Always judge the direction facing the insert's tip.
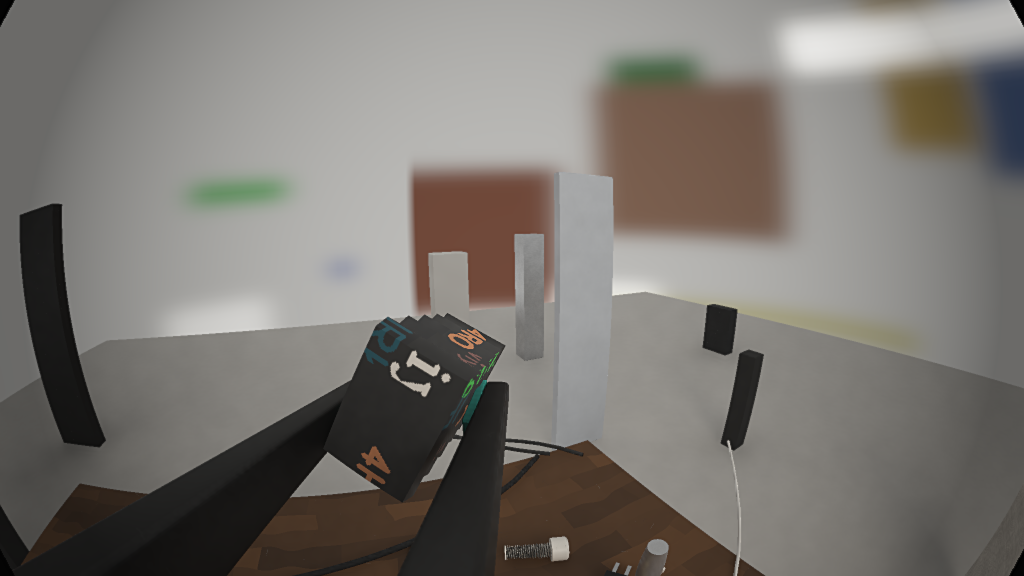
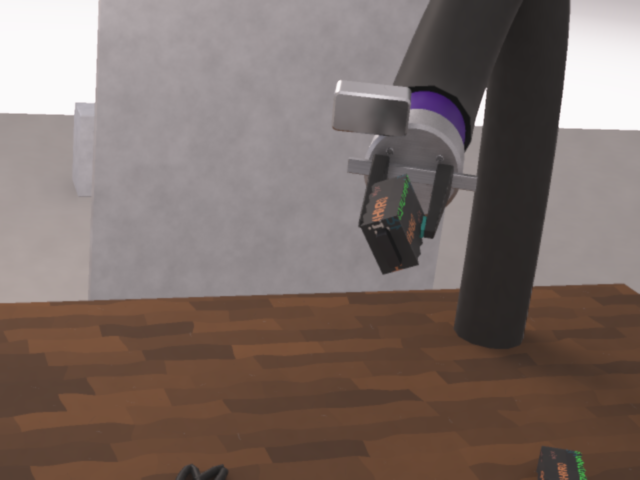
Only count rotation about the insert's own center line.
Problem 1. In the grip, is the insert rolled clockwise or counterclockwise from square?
counterclockwise
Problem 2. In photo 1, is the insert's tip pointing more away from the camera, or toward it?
away
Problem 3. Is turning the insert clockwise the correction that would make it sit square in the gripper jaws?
yes
